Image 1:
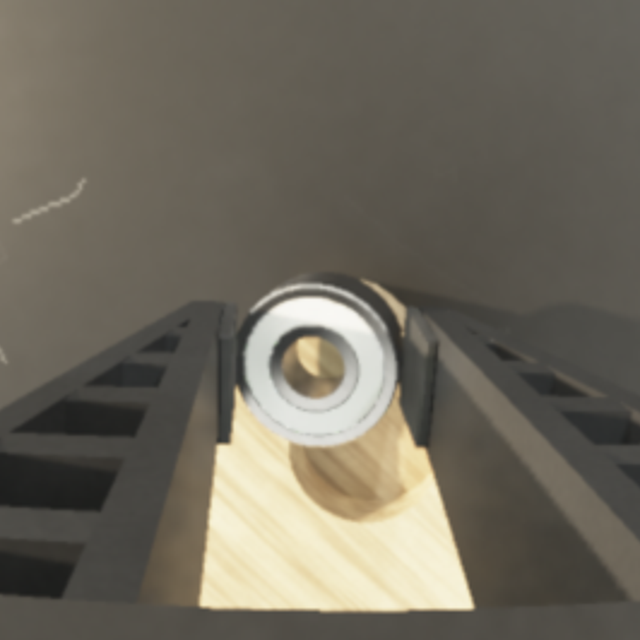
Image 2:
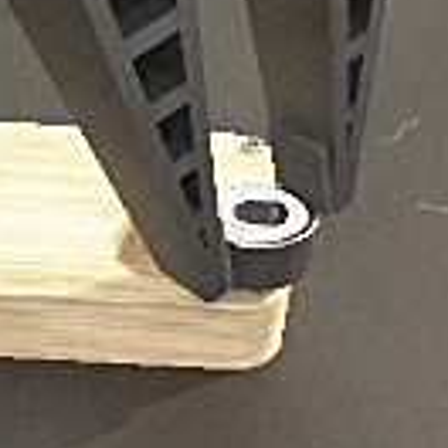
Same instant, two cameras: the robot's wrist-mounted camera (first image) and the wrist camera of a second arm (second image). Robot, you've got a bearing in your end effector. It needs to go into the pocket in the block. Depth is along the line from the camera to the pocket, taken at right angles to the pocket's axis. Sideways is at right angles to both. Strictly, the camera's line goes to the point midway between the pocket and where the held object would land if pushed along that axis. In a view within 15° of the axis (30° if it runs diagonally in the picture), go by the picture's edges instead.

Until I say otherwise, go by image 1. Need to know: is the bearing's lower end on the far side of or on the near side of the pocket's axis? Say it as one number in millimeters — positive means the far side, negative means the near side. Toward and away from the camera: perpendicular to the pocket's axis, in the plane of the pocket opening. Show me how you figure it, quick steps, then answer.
Image 1: leading end at [326, 349], pocket at [362, 453]
Image 2: leading end at [251, 256], pocket at [169, 245]
Let g be the gap along the axis, d the offset away from image 1's camera, and s the offset to the right in image 1
s ≈ -12.2 mm
In image 1 it looks -11.1 mm out along the axis: 0.34 g + 0.93 d + 0.13 s = -11.1
In image 2 it looks -0.7 mm out along the axis: 0.81 g + 0.56 d - 0.16 s = -0.7
Solving: g = 5.1 mm, d = -12.1 mm
So: -12.1
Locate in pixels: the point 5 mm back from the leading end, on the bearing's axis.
[319, 359]
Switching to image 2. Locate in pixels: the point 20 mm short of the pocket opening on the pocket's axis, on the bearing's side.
[178, 154]
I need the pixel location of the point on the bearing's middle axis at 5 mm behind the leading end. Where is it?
[253, 233]
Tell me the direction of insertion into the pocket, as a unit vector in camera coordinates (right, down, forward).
[-0.03, 0.69, 0.73]
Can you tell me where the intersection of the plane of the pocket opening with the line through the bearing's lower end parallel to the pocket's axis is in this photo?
[247, 279]
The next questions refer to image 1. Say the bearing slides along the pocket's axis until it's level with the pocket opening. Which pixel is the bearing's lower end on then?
[333, 342]
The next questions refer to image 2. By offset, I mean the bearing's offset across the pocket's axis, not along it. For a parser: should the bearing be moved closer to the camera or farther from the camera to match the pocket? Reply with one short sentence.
It should be moved farther from the camera.
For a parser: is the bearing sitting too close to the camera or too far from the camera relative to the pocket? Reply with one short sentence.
It is too close to the camera.
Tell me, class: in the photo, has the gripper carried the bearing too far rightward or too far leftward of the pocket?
It has carried it too far rightward.
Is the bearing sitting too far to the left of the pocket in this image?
No
